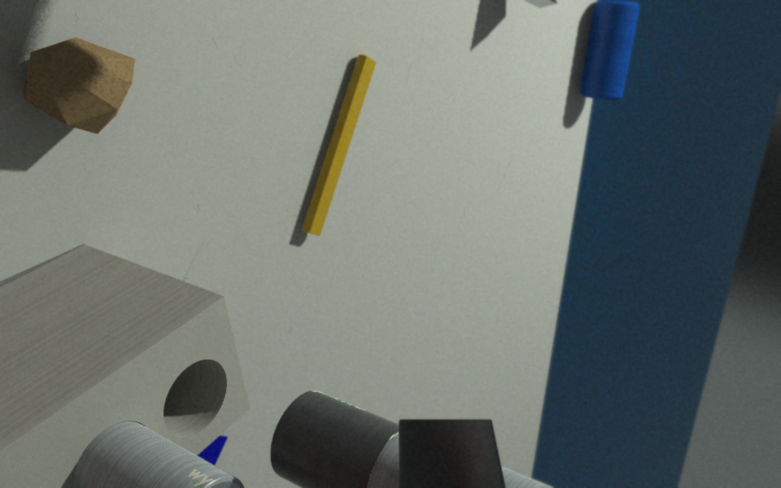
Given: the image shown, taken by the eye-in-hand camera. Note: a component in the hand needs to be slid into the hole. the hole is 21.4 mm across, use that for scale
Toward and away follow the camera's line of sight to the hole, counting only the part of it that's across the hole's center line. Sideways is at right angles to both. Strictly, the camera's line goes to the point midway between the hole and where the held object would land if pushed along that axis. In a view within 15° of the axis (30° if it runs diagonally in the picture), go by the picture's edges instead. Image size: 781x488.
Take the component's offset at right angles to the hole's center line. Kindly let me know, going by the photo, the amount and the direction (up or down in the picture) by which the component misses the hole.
Up, 3.3 mm
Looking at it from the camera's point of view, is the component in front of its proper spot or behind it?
front
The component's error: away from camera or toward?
Toward the camera.
